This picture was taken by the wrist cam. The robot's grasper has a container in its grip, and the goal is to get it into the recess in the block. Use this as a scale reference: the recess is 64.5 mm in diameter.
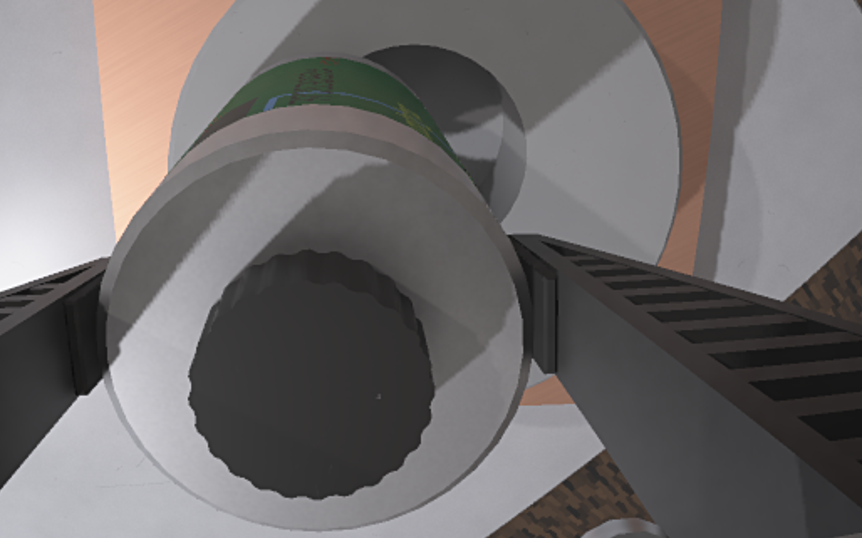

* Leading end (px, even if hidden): (325, 164)
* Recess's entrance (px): (413, 158)
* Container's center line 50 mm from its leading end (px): (322, 213)
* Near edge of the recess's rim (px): (400, 45)
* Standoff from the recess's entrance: 5.8 mm
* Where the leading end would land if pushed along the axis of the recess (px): (325, 158)
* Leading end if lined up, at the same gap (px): (415, 164)
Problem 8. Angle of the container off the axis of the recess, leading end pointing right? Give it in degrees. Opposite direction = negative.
-1
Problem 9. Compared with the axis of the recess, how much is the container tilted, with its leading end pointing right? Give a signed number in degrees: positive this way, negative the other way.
-1
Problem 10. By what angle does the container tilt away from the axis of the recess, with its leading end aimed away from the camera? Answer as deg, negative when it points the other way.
4
